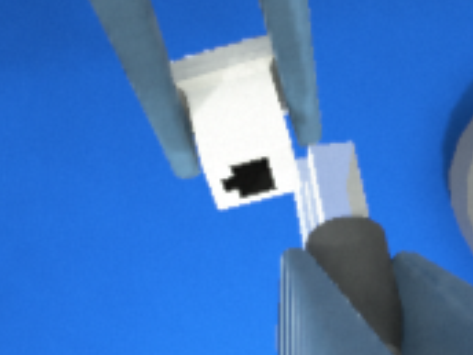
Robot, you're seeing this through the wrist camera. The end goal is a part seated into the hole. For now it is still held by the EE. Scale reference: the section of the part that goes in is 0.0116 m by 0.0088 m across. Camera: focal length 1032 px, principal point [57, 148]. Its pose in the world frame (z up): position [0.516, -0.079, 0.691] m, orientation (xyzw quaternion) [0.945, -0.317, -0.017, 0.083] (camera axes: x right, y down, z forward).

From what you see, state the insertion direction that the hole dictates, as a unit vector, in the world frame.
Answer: [0.35, 0.62, -0.70]
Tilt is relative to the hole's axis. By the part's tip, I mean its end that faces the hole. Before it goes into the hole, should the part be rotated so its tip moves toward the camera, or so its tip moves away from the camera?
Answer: It should be rotated so its tip moves toward the camera.
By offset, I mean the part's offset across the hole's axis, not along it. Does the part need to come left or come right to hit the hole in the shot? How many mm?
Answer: Left, 12 mm
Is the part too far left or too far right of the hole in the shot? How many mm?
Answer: Right, 12 mm
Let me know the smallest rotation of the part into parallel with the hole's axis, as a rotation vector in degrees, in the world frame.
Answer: [7, 1, 5]
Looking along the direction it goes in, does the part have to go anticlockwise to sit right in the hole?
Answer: Yes
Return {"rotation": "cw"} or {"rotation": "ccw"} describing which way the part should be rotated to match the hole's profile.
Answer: {"rotation": "ccw"}
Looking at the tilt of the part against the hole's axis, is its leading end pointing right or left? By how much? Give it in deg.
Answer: 5.1° right
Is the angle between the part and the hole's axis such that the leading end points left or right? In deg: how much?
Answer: 5.1° right
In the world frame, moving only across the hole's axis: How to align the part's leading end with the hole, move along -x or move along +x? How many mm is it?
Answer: 13 mm -x
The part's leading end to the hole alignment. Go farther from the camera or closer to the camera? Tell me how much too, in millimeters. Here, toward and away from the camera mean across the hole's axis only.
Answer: 10 mm farther
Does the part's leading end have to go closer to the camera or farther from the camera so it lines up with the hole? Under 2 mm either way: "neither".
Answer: farther
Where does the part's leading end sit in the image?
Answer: [328, 165]
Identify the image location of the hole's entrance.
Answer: [253, 178]
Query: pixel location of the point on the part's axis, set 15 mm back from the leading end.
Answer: [343, 243]
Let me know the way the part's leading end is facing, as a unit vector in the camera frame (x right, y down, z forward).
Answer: [0.02, -0.76, 0.64]
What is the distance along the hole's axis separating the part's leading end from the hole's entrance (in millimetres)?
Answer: 7
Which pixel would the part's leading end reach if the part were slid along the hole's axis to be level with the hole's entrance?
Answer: [316, 128]
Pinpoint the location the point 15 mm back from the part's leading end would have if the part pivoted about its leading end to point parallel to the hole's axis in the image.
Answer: [353, 247]
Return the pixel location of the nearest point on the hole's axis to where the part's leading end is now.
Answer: [263, 214]
